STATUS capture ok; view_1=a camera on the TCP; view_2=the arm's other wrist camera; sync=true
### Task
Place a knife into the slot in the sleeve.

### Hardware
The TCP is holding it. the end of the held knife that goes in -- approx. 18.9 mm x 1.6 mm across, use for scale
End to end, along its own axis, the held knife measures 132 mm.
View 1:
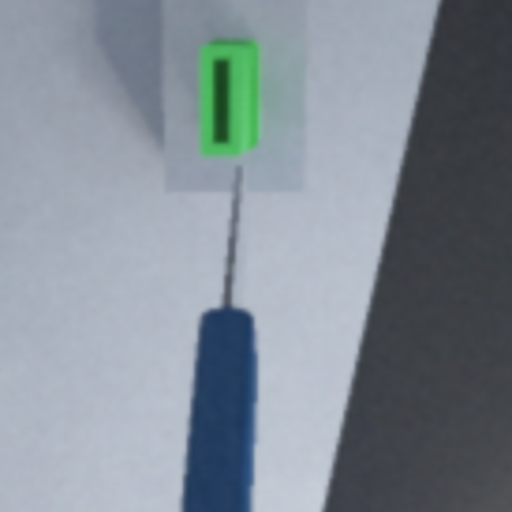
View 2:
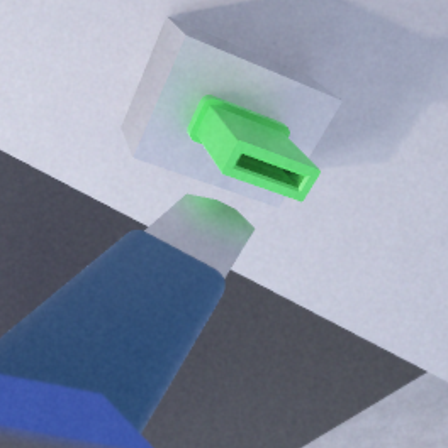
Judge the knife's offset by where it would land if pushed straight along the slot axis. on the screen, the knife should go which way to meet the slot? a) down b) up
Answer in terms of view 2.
b
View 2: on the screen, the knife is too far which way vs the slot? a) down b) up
a
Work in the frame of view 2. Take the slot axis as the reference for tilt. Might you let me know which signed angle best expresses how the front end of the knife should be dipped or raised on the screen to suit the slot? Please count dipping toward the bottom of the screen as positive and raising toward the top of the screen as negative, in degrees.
-10°
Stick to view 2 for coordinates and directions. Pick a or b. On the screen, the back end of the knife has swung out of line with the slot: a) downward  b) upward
b
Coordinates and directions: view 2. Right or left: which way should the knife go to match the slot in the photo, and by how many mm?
Right, 18 mm
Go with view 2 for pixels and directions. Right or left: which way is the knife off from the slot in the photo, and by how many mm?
Left, 18 mm
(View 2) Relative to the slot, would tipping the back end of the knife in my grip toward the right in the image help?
Yes
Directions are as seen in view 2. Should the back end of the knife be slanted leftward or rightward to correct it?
It should be slanted rightward.
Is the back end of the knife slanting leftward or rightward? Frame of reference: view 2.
It slants leftward.
